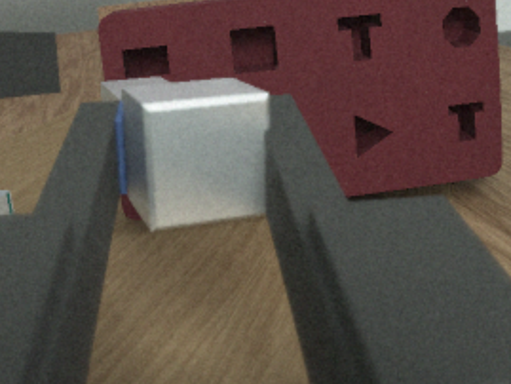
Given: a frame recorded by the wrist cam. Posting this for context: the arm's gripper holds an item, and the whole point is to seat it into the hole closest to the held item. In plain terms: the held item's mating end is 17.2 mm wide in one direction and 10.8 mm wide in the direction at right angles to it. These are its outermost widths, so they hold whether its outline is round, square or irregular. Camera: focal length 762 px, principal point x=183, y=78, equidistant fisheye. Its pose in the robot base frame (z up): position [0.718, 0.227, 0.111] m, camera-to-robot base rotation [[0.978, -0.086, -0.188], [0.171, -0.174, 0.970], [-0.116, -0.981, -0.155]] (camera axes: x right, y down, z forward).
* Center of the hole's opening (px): x=145, y=62
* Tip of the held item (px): x=131, y=98
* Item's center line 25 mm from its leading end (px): x=150, y=113
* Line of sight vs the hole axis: 9°
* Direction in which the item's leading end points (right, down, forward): [-0.26, -0.13, 0.96]
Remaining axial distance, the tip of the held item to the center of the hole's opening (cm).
Hard to tell when looking along the axis: probably 6.90 to 10.00 cm. A look from the side would settle it.
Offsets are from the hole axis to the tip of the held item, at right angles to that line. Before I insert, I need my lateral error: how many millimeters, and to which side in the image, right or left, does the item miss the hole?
1.6 mm, right
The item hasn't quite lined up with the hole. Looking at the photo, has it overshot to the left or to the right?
It has overshot to the right.
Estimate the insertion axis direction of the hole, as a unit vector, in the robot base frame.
[-0.16, 0.99, 0.00]
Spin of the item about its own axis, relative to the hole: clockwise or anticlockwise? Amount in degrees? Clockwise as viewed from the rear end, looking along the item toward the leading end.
4° clockwise
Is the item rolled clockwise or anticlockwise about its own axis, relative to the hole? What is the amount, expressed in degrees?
4° clockwise
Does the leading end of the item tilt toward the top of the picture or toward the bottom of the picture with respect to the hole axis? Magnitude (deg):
1° down
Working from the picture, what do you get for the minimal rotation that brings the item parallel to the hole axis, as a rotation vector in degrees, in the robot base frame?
[0, 0, -16]
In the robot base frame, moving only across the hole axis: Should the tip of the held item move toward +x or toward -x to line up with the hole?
-x
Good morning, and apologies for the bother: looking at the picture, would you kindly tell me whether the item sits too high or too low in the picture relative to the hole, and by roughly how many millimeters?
Too high, by 1.7 mm
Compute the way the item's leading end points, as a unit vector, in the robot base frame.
[-0.42, 0.91, 0.01]
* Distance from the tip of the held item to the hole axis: 0.23 cm
